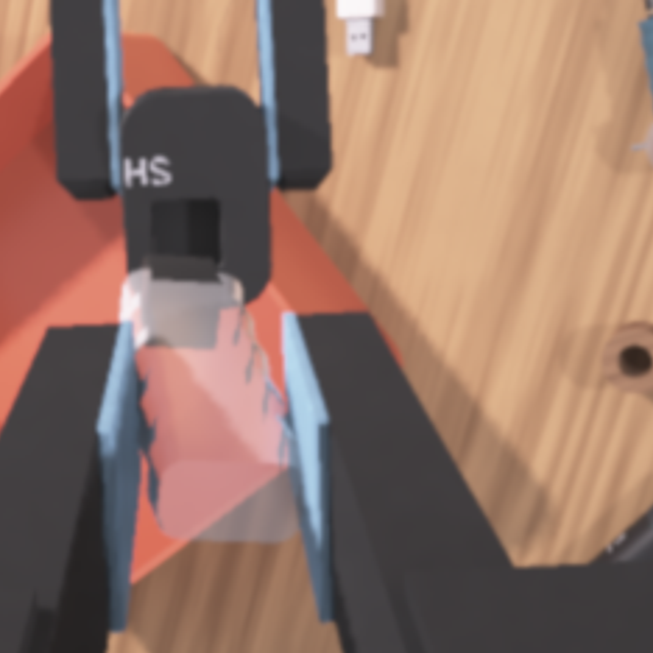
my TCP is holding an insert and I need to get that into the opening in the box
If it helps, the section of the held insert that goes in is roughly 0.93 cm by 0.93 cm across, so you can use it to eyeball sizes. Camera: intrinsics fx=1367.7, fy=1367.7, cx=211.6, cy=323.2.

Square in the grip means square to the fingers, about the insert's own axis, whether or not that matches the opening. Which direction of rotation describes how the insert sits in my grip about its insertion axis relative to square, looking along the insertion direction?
Clockwise
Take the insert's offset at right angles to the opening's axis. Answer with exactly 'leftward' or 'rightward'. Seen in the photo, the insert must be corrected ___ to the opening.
rightward
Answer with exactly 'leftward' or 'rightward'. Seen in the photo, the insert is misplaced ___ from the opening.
leftward
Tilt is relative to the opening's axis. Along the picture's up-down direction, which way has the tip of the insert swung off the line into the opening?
Upward
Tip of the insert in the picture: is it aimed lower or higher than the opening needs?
higher
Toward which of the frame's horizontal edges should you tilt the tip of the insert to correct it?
Toward the bottom edge
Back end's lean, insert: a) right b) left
a
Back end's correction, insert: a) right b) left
b
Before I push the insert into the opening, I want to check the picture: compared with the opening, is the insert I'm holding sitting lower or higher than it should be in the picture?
lower
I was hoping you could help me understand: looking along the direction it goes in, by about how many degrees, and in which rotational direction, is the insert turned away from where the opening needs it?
8° clockwise
